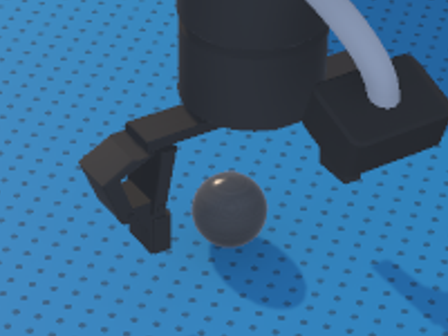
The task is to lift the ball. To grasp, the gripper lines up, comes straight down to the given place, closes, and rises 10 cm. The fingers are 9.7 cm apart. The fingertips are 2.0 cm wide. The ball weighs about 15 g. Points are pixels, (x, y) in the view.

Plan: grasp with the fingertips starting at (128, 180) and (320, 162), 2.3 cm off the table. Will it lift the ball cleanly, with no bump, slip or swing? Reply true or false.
false
